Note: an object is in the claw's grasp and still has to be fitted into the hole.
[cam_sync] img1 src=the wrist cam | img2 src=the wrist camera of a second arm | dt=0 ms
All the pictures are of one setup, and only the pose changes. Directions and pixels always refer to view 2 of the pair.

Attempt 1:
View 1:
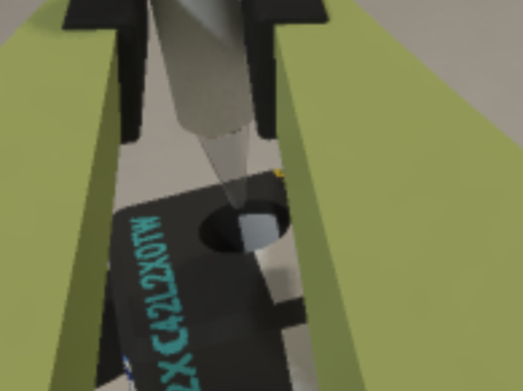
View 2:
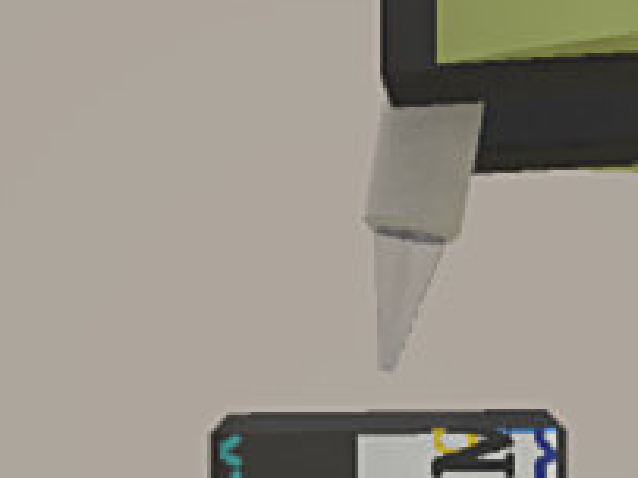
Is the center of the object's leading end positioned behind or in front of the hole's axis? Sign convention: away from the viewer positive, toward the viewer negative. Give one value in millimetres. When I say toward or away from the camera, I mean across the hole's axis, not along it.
-1

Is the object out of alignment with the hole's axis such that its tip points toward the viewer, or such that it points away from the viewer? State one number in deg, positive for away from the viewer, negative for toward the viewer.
1

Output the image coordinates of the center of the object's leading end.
(386, 371)

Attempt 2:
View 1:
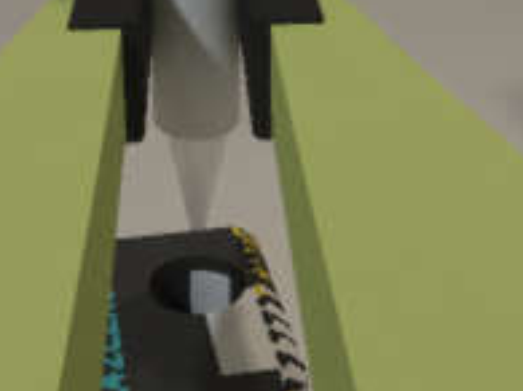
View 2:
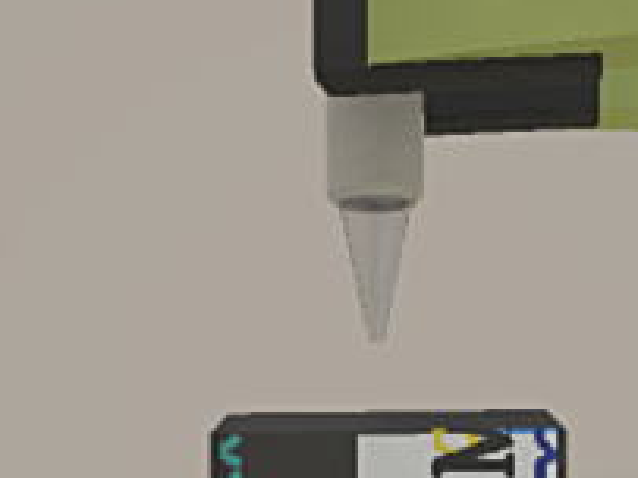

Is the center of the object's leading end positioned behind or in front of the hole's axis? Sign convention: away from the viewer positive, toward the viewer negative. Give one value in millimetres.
0

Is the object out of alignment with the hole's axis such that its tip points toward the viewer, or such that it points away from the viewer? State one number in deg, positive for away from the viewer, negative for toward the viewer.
-1

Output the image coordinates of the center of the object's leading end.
(376, 340)

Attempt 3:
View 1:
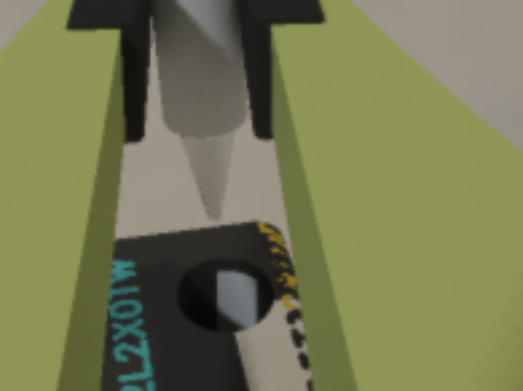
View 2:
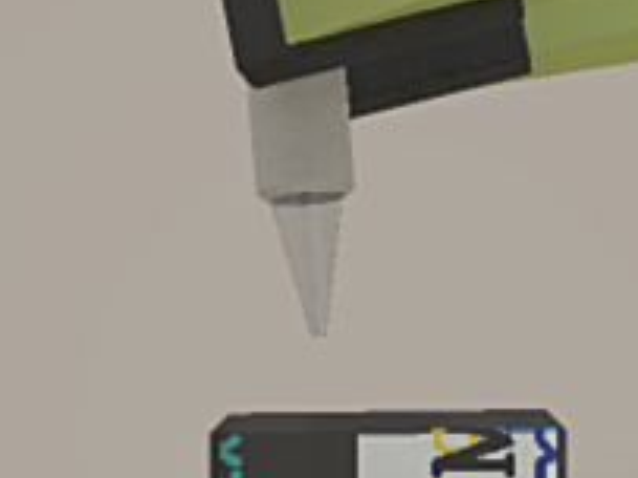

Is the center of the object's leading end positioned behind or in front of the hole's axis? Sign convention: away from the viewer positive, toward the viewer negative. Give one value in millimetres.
0

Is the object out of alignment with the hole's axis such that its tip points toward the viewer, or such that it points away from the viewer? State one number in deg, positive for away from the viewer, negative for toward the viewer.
3

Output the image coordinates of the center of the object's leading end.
(318, 336)

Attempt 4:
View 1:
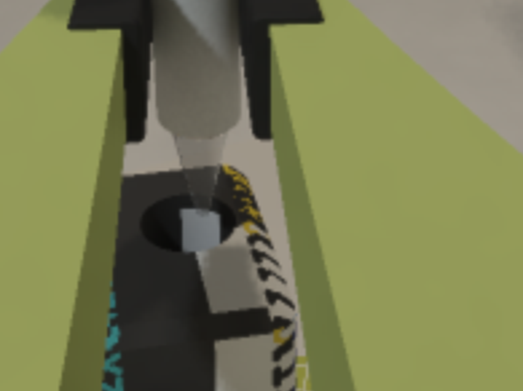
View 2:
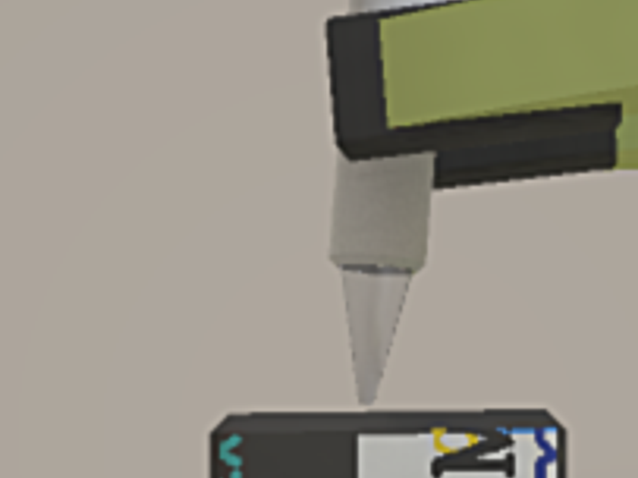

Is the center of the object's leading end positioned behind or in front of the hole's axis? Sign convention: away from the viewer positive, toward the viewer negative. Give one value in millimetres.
2

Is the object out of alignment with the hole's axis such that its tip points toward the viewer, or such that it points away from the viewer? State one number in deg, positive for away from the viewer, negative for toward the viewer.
1

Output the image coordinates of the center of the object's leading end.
(365, 404)

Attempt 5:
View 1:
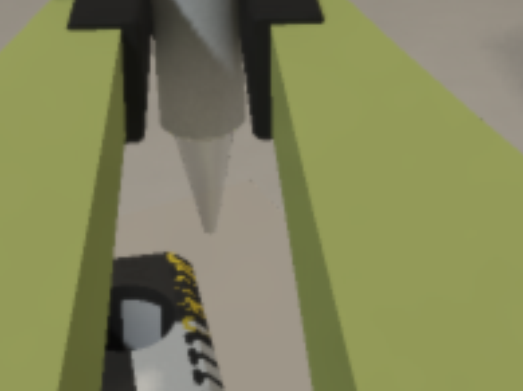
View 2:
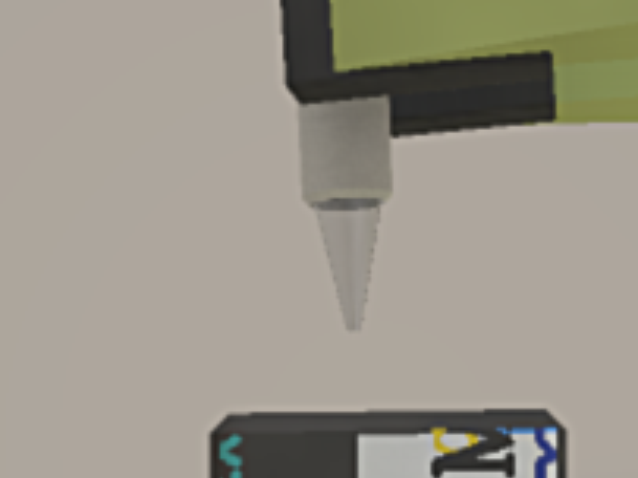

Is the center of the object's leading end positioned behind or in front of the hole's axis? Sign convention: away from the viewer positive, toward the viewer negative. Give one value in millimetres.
12

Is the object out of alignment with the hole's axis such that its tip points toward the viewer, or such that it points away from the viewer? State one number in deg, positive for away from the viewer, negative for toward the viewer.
2

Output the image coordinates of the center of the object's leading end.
(353, 331)

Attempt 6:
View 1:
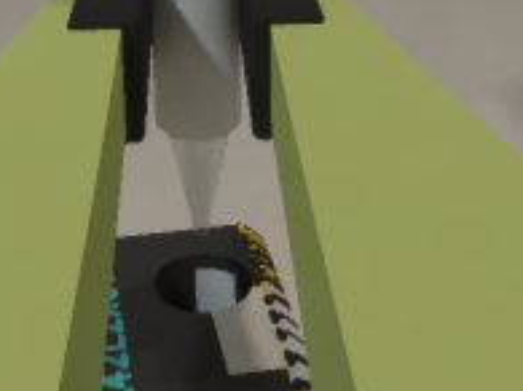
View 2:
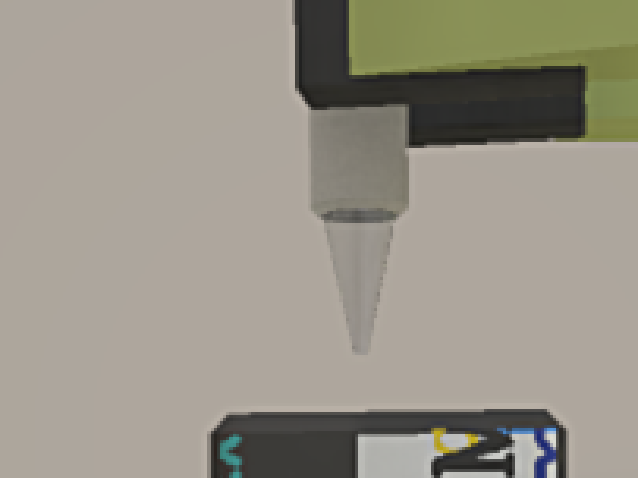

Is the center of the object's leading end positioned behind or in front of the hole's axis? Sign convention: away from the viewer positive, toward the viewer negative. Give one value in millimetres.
0

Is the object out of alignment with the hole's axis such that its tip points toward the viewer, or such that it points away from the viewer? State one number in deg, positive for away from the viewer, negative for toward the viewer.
0

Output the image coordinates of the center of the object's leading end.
(360, 353)
